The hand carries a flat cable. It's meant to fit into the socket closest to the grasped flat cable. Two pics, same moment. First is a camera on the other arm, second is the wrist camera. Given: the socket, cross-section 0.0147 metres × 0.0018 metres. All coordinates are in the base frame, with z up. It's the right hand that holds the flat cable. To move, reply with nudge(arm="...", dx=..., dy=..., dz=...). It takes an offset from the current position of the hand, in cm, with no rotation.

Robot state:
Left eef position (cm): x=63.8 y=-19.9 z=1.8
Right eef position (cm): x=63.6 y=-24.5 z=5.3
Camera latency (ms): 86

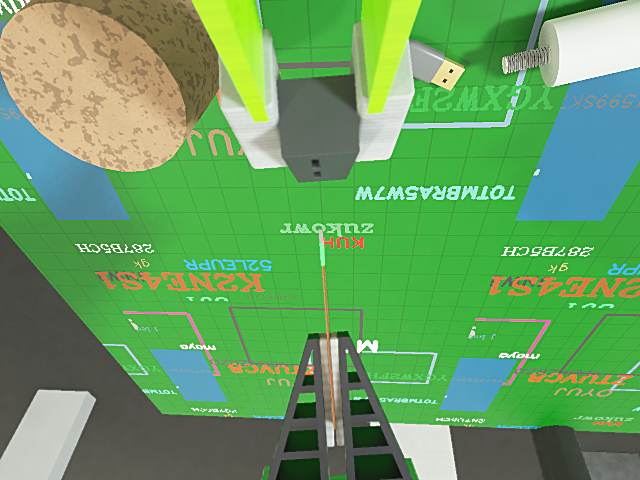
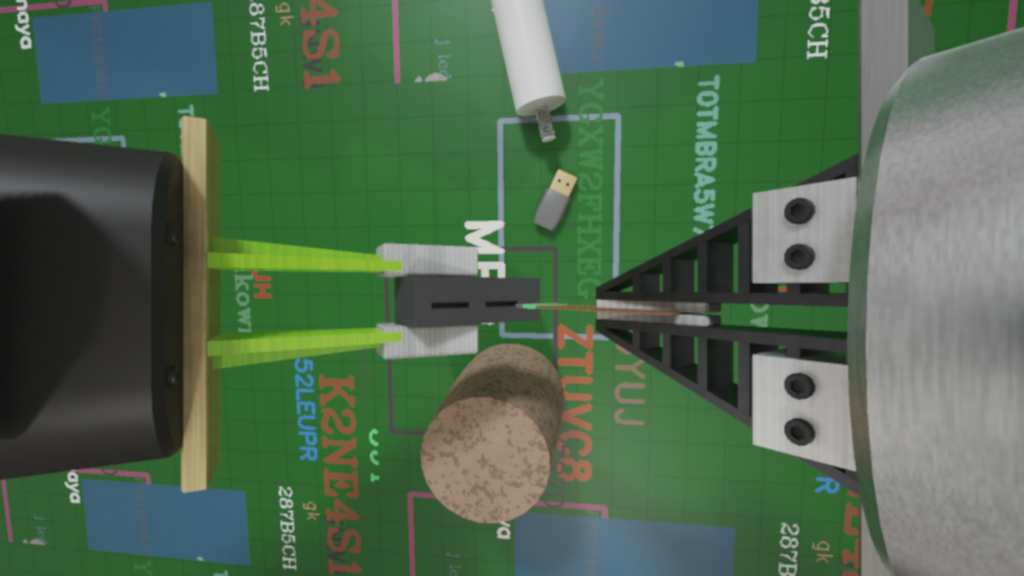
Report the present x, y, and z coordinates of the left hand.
x=63.8 y=-19.9 z=1.8
